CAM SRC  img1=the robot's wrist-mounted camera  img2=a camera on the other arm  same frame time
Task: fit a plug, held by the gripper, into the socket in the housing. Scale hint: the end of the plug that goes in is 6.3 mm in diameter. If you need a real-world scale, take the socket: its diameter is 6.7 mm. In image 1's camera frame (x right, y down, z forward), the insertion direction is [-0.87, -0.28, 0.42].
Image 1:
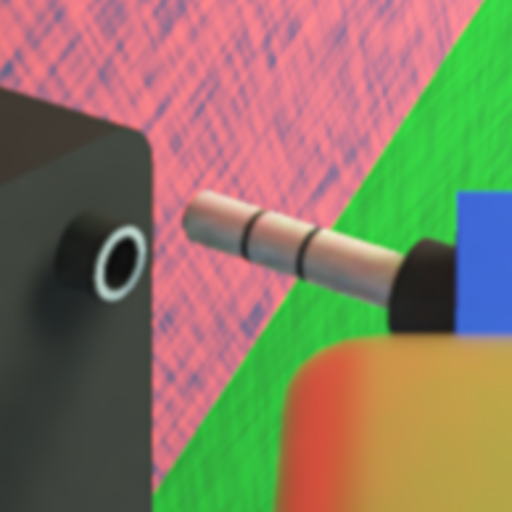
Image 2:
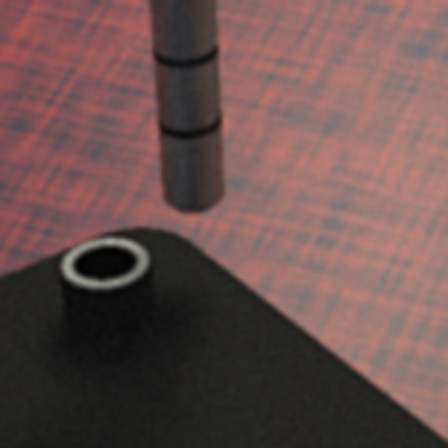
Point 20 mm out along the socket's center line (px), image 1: (267, 316)
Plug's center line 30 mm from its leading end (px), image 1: (413, 288)
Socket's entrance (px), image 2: (105, 263)
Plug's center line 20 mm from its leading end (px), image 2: (183, 18)
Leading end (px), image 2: (194, 202)
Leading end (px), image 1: (193, 214)
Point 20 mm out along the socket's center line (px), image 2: (88, 79)
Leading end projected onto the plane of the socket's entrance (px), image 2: (195, 213)
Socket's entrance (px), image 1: (120, 263)
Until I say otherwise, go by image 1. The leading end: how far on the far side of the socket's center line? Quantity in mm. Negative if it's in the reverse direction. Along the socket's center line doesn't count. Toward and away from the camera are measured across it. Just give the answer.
9.1
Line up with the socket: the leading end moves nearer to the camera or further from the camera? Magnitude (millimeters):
Nearer, 9.1 mm
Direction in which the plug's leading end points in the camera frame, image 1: [-0.87, -0.28, 0.42]
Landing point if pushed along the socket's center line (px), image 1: (184, 211)
